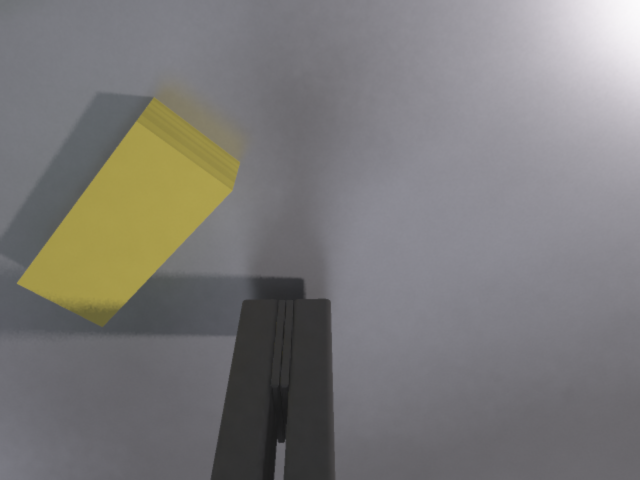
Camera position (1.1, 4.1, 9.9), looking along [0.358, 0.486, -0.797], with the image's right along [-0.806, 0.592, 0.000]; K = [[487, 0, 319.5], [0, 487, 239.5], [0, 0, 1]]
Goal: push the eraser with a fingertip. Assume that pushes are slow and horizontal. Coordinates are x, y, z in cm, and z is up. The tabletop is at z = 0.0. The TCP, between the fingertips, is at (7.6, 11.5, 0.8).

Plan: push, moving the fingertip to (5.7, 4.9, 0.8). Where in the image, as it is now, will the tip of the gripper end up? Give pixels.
(152, 94)

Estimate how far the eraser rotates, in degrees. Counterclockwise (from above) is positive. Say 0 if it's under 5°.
44
